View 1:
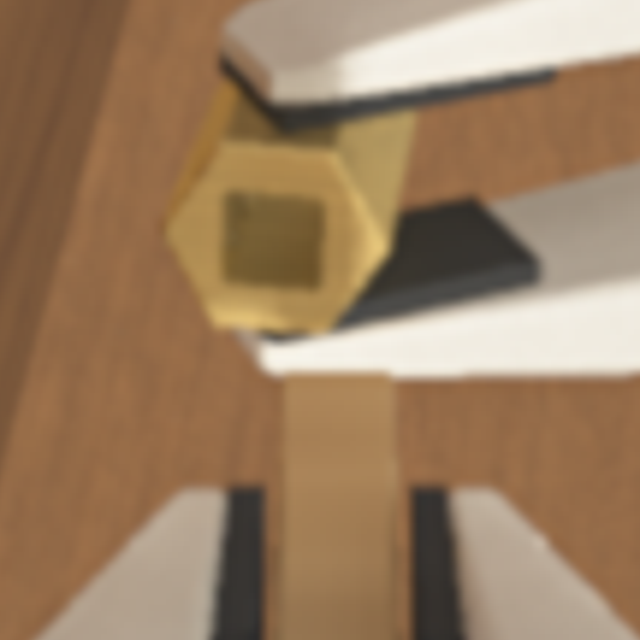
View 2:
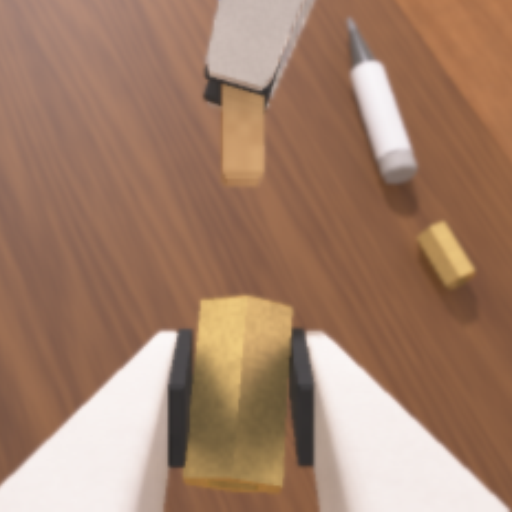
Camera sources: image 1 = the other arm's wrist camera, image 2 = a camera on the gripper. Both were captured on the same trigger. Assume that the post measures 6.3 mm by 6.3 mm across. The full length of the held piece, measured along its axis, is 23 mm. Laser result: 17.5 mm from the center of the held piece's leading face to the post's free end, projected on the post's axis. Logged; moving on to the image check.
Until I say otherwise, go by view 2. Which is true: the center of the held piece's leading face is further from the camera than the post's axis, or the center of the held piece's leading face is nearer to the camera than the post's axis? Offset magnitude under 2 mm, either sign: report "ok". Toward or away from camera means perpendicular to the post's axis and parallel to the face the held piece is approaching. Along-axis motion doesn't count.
Further
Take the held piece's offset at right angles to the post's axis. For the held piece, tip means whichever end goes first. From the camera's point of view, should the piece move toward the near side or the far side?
Toward the near side.
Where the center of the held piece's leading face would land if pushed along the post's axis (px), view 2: [246, 189]
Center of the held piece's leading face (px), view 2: [246, 309]
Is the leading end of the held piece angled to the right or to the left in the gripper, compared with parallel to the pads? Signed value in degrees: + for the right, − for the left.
4.9
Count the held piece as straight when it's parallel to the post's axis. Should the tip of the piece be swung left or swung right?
It should be swung left.
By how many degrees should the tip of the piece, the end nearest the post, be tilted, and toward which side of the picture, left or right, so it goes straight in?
4.9° to the left
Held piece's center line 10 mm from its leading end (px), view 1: [292, 177]
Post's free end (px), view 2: [242, 182]
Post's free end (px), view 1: [337, 408]
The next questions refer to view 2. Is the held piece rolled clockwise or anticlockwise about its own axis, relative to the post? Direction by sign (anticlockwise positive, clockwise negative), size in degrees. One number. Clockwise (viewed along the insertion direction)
2.2
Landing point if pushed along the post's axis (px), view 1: [265, 397]
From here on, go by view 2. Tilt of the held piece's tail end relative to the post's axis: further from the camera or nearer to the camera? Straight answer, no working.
Nearer
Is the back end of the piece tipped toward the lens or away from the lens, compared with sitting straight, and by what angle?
Toward the lens, 6.7°
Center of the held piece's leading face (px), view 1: [272, 240]
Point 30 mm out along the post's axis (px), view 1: [337, 156]
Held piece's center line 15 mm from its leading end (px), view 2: [237, 420]
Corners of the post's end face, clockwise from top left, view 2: [225, 177], [260, 177], [259, 187], [224, 187]
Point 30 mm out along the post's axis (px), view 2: [242, 401]
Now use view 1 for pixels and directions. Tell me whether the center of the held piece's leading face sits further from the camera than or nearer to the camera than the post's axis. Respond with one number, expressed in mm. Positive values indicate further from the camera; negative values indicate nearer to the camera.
-0.7
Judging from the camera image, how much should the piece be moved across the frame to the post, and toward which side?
4.2 mm toward the right
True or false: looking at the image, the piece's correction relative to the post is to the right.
True
